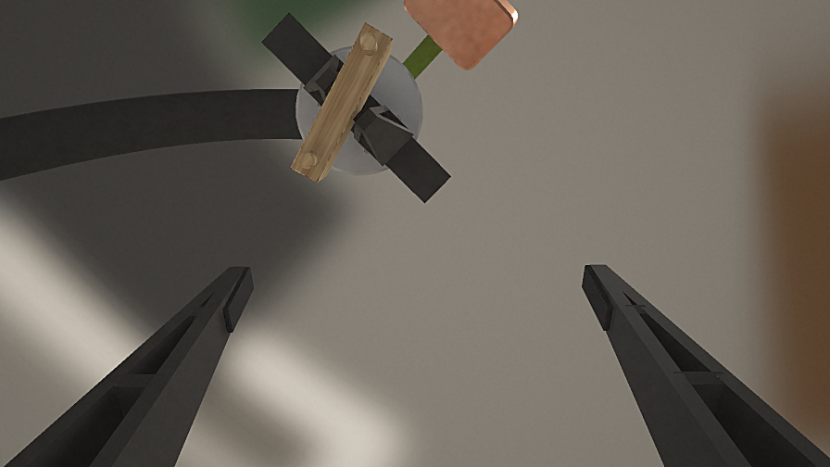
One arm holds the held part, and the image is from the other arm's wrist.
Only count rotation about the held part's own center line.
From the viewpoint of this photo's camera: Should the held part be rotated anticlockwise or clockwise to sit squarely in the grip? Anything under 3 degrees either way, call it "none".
clockwise
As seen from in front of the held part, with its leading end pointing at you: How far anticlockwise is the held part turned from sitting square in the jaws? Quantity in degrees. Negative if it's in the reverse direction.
16
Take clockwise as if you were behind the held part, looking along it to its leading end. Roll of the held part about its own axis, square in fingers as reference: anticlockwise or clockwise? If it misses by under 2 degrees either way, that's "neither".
clockwise
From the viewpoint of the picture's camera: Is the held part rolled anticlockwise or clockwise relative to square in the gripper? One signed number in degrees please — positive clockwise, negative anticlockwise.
-16
